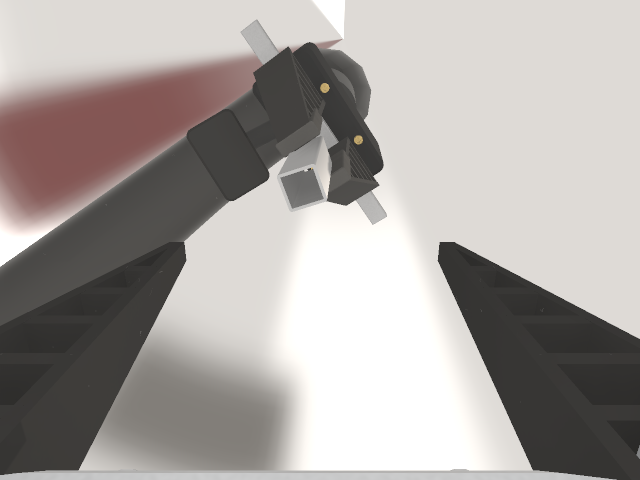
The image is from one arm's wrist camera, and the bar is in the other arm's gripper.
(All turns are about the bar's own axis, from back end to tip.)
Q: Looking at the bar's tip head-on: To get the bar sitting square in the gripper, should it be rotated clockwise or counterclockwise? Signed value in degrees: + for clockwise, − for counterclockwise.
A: -15
